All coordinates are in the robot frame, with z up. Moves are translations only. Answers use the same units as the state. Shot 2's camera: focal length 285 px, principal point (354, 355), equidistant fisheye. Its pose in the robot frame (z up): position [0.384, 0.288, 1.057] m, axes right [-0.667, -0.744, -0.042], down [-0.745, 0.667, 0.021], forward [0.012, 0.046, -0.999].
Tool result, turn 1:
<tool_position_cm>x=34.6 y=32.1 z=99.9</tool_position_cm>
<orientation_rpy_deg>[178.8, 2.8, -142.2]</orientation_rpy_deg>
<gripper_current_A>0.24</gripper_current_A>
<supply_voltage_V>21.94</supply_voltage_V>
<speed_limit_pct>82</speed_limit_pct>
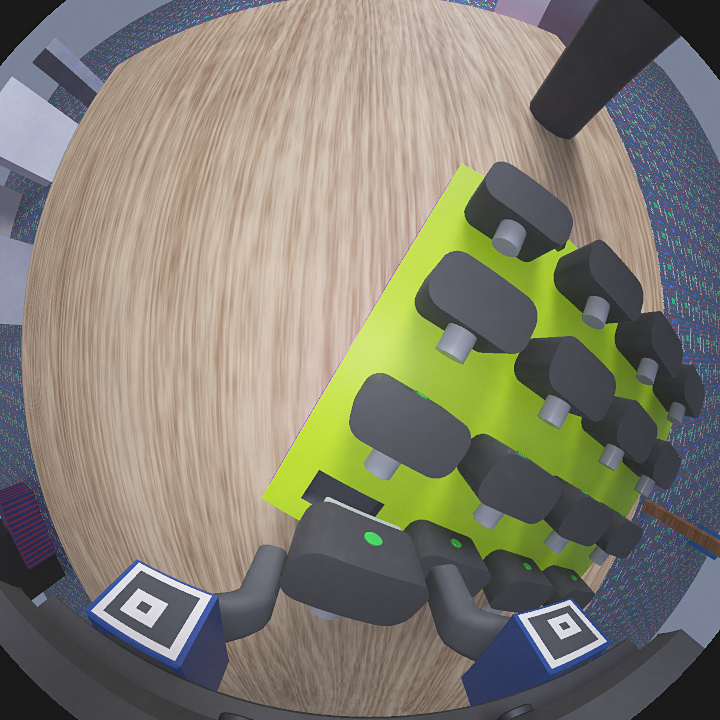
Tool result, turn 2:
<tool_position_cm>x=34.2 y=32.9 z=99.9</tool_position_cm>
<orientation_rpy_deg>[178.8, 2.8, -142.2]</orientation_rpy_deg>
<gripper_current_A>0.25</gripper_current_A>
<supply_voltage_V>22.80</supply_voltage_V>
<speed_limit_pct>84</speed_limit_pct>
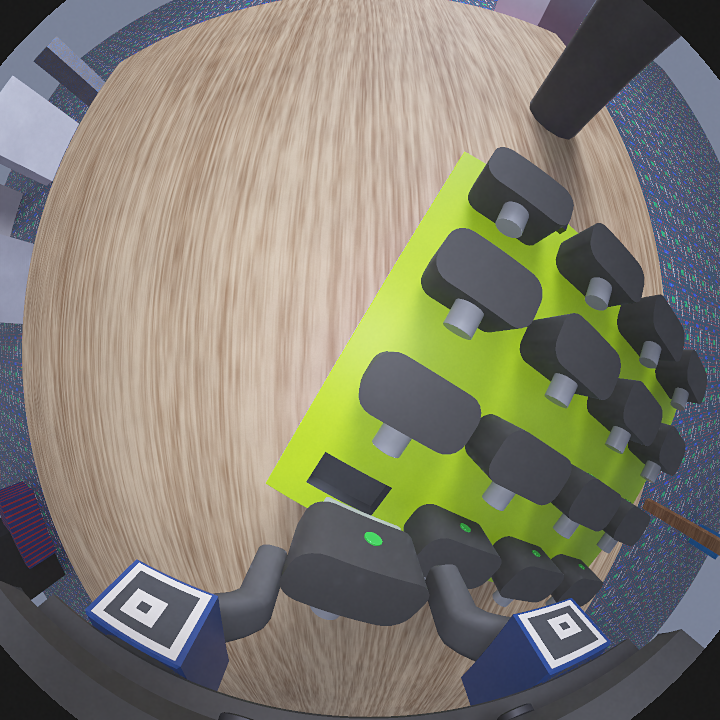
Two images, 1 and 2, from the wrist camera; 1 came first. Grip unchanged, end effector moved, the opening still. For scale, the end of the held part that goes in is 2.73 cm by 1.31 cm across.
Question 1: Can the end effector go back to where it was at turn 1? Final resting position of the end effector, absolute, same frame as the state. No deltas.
x=34.6 y=32.1 z=99.9

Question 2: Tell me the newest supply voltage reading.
22.80 V

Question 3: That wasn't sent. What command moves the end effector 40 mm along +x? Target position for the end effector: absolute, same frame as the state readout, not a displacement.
x=38.2 y=32.9 z=99.9
